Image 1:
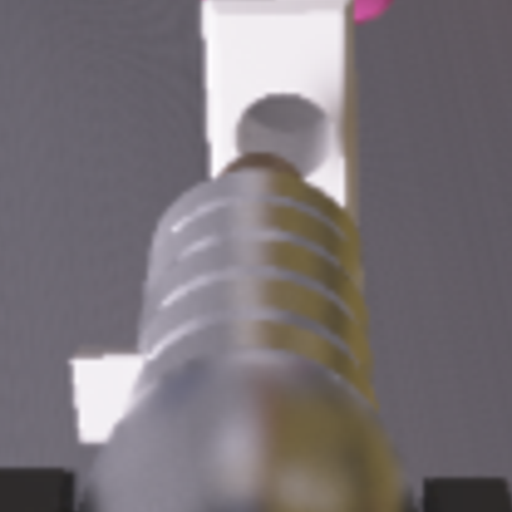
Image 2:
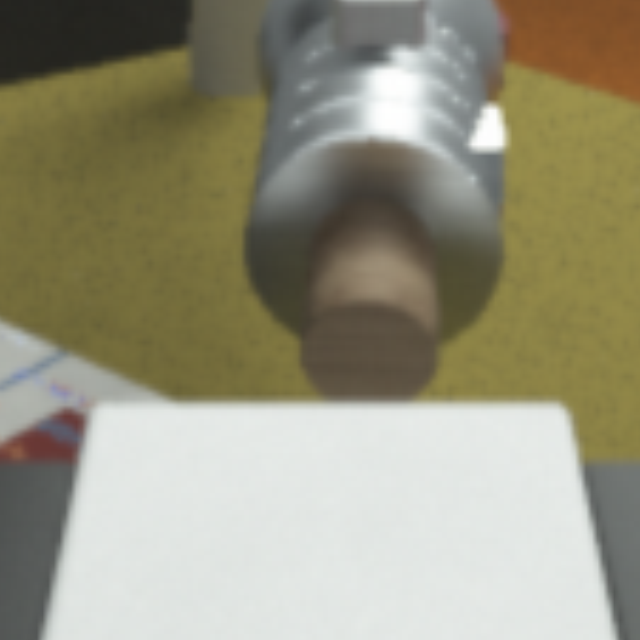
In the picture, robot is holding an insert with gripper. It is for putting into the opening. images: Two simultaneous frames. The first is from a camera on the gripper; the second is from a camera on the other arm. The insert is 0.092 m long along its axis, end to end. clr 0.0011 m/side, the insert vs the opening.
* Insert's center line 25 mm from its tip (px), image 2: x=373, y=232
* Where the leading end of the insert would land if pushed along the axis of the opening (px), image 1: x=264, y=147
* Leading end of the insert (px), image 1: x=259, y=190
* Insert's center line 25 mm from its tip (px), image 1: x=256, y=279

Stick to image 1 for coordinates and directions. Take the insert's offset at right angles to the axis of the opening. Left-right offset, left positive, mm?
3.4 mm

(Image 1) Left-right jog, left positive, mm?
-3.4 mm

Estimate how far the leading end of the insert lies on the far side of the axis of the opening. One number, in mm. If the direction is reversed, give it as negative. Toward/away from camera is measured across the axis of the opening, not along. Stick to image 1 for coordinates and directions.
+2.2
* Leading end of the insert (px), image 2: x=368, y=358

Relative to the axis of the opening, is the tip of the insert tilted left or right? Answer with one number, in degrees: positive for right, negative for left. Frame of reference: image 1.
-2
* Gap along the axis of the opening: 16.1 mm
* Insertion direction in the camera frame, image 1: [0.03, -0.31, 0.95]
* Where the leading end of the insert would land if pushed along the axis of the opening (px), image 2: x=372, y=465
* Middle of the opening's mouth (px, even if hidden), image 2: x=354, y=492

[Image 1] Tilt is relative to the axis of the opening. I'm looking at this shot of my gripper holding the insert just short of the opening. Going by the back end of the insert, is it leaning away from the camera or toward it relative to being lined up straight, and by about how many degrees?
Away from the camera, 3°

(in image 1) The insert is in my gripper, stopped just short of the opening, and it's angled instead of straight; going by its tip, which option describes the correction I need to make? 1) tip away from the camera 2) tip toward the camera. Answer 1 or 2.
1
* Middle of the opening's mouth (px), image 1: x=283, y=137
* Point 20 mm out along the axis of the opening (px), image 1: x=279, y=192

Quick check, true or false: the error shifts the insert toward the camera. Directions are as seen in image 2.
True

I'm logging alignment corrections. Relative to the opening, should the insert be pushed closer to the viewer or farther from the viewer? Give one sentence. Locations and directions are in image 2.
It should be pushed farther from the viewer.

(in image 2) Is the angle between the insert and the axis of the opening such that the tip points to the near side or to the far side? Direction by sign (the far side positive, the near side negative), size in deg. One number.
-2
